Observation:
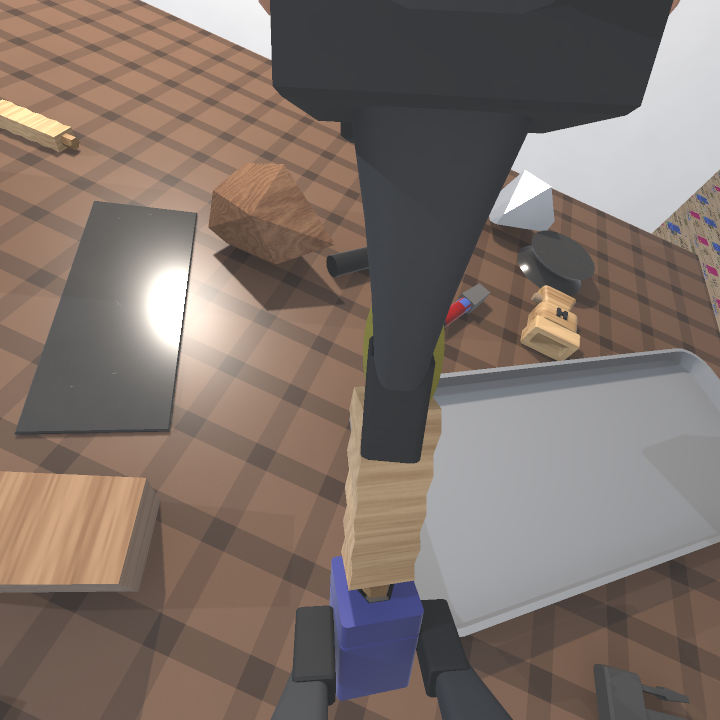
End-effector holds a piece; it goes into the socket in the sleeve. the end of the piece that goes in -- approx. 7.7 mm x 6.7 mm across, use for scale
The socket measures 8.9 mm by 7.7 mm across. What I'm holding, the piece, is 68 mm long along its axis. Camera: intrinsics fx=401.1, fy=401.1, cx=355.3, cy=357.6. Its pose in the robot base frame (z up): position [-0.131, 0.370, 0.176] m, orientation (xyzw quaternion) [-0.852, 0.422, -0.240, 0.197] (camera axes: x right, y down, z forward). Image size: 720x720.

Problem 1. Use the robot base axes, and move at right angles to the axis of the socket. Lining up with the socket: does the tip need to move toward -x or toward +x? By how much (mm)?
+x, 1 mm
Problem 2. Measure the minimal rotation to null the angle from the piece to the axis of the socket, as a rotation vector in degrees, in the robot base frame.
[0, 0, 0]
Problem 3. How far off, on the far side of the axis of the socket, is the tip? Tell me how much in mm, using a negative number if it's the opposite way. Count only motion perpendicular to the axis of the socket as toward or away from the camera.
-1
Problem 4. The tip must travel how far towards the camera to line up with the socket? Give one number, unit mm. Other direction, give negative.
-1
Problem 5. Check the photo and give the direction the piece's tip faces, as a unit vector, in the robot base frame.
[-0.34, -0.41, -0.85]
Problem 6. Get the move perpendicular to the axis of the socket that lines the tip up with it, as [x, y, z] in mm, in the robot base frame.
[1.1, 0.2, -0.5]
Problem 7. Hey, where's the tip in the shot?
(374, 584)
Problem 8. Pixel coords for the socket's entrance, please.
(375, 584)
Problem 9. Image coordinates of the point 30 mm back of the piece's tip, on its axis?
(385, 486)
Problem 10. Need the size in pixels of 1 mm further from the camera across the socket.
3.9
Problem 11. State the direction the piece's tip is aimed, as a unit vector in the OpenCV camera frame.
[-0.06, 0.90, 0.43]
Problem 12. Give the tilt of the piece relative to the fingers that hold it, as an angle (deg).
0°
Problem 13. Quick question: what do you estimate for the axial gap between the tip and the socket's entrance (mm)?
2 mm
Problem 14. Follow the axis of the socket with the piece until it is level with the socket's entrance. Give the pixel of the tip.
(374, 588)
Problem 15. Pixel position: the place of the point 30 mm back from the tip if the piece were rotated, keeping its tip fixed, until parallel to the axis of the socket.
(385, 486)
